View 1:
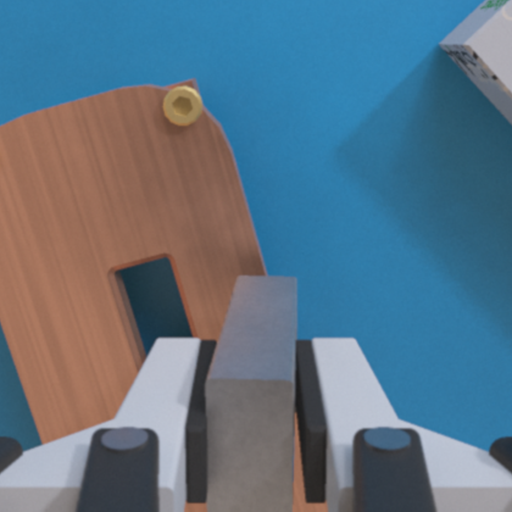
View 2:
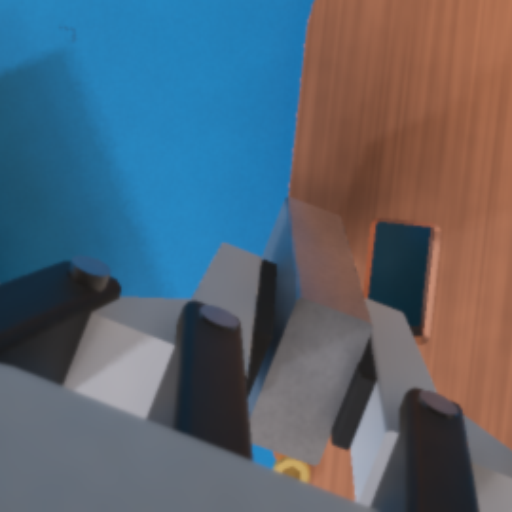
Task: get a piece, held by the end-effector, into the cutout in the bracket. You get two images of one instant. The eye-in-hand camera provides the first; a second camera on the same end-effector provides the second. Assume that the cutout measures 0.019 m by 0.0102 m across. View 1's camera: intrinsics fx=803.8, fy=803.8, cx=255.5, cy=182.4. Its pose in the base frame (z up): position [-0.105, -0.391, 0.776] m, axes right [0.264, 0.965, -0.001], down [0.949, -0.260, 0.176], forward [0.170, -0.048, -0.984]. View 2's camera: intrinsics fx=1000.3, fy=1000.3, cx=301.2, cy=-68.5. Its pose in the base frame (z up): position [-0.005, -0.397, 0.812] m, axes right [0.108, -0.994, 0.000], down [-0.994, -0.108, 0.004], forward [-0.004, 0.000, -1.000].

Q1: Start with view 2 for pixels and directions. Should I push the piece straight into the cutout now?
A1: Not yet. Swing the piece's back end 3° left and 2° toward the camera, pivoting on its tip. Turn it 15° counterclockwise, as seen from its back end. Move the piece 1.71 cm right and 0.90 cm away from the camera. Then guide it straight in.
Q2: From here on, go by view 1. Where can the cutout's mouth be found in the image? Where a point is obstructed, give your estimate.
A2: (155, 315)
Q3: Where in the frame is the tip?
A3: (266, 331)
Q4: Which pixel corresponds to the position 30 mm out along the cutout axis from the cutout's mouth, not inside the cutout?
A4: (128, 388)
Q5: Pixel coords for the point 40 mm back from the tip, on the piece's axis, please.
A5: (250, 452)
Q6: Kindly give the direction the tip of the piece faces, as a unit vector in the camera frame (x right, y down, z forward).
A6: [0.06, -0.17, 0.98]
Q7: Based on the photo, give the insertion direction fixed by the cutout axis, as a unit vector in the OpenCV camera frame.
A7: [0.00, -0.18, 0.98]
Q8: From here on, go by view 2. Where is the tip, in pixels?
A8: (293, 259)
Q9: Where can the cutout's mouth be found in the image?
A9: (400, 281)
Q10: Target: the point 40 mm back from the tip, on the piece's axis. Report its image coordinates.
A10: (307, 378)
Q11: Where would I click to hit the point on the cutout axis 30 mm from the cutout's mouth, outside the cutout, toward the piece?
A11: (421, 356)
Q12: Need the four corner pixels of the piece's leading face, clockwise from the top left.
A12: (286, 195), (342, 216), (300, 323), (243, 302)
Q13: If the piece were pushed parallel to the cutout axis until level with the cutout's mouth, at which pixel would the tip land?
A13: (293, 242)
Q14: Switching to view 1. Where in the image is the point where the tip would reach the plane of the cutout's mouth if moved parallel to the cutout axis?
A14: (265, 312)
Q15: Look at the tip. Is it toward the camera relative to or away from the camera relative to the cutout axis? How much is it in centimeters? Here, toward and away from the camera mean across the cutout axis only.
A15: toward, 0.37 cm
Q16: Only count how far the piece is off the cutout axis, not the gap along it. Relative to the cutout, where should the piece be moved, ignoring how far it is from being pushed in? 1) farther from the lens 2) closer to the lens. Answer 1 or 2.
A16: 1
